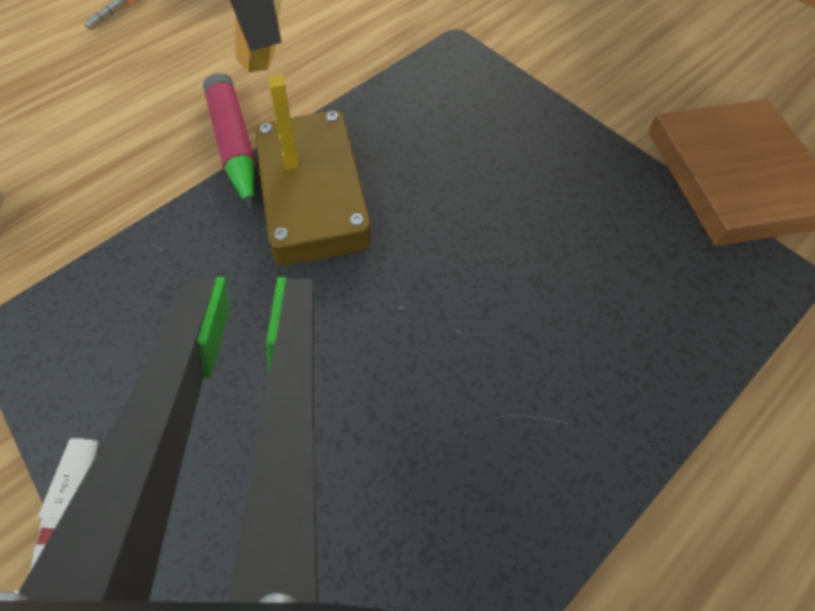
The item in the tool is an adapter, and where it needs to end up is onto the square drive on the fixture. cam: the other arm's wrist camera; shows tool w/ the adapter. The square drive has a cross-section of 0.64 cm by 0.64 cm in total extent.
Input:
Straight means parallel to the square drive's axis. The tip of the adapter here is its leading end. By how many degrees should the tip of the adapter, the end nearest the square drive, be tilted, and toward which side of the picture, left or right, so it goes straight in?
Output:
7.3° to the right
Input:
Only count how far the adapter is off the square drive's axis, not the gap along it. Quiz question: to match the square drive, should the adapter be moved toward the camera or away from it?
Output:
Toward it
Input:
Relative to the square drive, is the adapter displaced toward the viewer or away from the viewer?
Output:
Away from the viewer
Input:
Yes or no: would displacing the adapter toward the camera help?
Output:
Yes
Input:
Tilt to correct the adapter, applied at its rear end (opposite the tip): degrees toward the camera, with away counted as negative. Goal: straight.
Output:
-22.6°
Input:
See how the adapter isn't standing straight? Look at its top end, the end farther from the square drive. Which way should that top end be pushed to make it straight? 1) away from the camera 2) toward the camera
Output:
1
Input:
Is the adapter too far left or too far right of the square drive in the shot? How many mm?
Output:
Left, 6.5 mm
